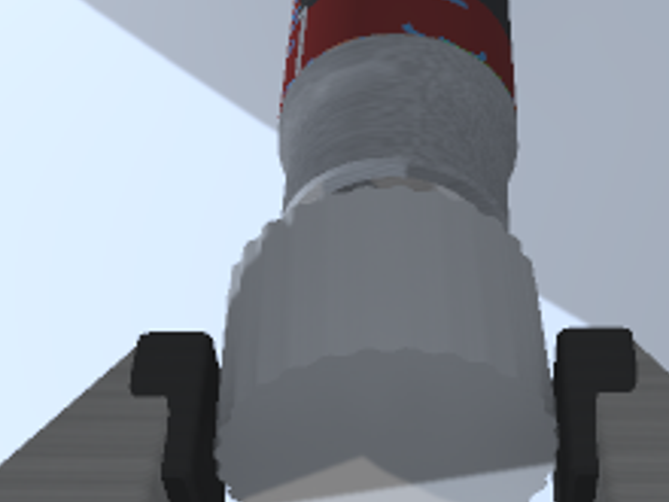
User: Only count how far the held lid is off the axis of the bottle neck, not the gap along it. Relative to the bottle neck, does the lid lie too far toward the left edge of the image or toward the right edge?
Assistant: It lies too far toward the left edge.

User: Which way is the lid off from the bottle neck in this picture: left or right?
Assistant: left

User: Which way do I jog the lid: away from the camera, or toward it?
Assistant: away

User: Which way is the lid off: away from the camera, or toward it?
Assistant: toward

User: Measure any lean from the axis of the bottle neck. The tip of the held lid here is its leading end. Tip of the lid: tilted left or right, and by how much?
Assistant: Left by 3°

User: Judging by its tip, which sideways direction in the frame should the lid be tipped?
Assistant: Right

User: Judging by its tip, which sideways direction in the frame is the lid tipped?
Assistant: Left

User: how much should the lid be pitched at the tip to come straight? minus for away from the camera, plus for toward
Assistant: +2°

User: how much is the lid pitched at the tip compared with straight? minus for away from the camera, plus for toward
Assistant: -2°

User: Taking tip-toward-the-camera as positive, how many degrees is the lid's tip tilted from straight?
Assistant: -2 degrees
